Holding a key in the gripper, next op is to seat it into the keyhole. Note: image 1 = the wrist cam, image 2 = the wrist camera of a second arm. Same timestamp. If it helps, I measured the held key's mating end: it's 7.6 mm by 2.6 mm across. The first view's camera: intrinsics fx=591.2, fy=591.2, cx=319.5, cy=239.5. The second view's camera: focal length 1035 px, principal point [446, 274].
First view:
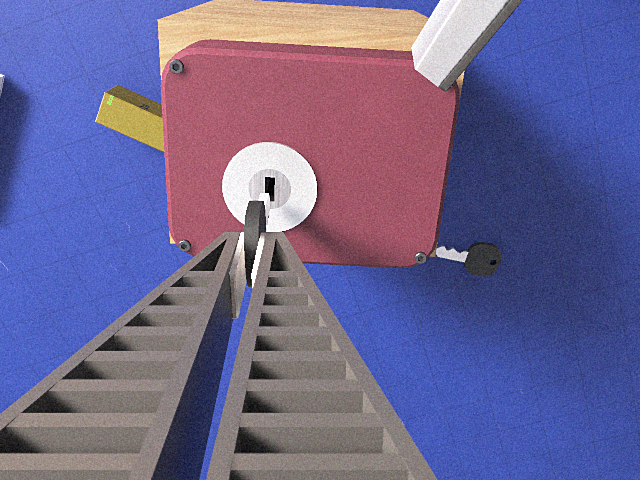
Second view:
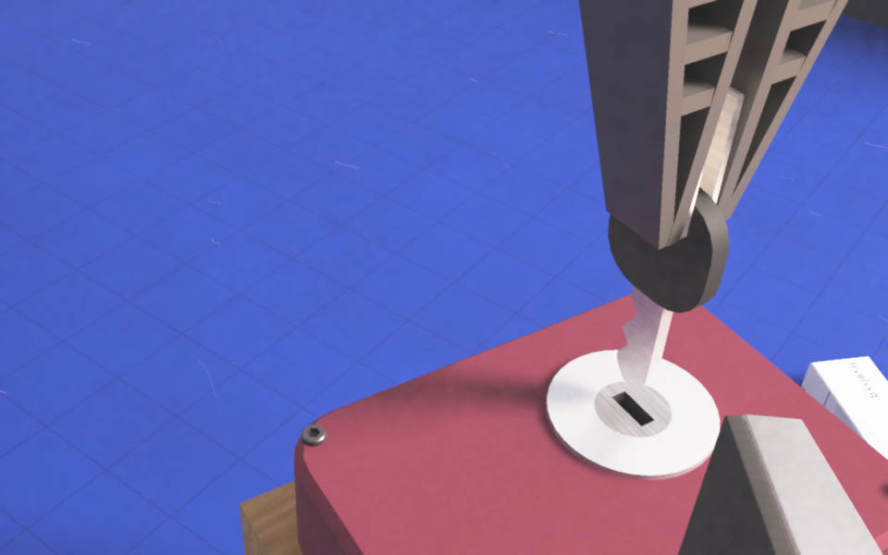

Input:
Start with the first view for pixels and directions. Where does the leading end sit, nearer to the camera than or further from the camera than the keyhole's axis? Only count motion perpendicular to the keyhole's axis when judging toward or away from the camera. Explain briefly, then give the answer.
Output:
The first view: leading end at [265, 201], keyhole at [269, 189]
The second view: leading end at [632, 380], keyhole at [632, 408]
Let g be the gap along the axis, d the offset away from the first view's camera, and s the offset to the right in the first view
s ≈ -0.4 mm
In the first view it looks 3.9 mm out along the axis: 0.35 g + 0.93 d = 3.9
In the second view it looks 4.8 mm out along the axis: 0.72 g + 0.54 d - 0.43 s = 4.8
Solving: g = 4.6 mm, d = 2.5 mm
Answer: further
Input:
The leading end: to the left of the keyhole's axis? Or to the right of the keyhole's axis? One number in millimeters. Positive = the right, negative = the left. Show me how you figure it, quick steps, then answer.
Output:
Leading end at [265, 201], keyhole at [269, 189]
Gap along the axis ≈ 4.6 mm
Pushed straight in, it lands at [266, 195]
Its miss has a component of 1.3 px to the left
Scale that way ≈ 3.15 px/mm
Offset = 1.3 / 3.15 = 0.4 mm
Answer: -0.4
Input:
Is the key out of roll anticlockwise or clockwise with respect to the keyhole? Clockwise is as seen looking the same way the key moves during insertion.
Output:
anticlockwise
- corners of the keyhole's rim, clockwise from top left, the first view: [265, 176], [274, 177], [274, 201], [264, 200]
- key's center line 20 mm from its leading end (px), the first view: [259, 226]
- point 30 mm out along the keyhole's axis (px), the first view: [261, 227]
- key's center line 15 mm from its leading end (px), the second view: [647, 315]
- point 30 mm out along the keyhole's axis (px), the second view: [664, 275]
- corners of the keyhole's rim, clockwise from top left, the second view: [611, 397], [624, 391], [654, 420], [641, 426]
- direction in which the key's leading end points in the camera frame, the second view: [-0.06, 0.78, 0.62]
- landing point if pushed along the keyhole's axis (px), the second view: [628, 398]
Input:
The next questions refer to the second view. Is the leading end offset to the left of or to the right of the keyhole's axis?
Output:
left
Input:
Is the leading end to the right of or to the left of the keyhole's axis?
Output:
left
